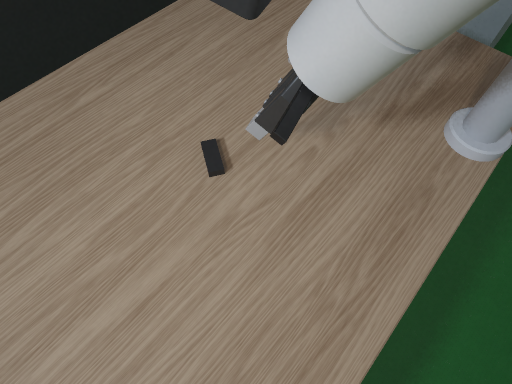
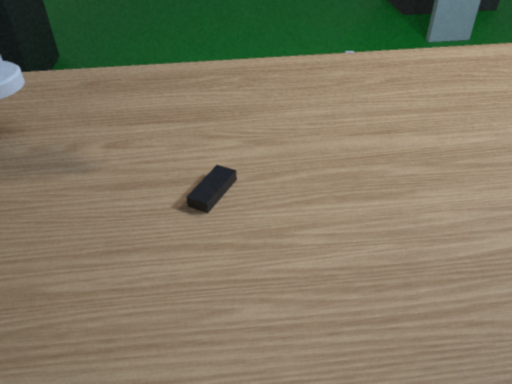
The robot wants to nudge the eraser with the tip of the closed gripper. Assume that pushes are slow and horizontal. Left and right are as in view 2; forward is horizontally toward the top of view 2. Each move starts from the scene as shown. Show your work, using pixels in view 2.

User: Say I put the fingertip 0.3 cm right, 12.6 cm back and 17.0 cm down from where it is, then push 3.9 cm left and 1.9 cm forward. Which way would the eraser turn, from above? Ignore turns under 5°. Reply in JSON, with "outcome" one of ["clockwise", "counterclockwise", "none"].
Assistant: Center of mass: (212, 187)
Path: (234, 201) to (194, 188)
Looking along the push, its line passes 0.7 cm left of the center of mass.
Pushing on the left turns it clockwise.
Answer: {"outcome": "clockwise"}

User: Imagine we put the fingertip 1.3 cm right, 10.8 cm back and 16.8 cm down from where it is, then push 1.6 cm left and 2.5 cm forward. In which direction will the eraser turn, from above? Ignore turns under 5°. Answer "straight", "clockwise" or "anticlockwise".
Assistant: Center of mass: (212, 187)
Path: (245, 187) to (229, 171)
Looking along the push, its line passes 2.6 cm right of the center of mass.
Pushing on the right turns it counterclockwise.
Answer: anticlockwise
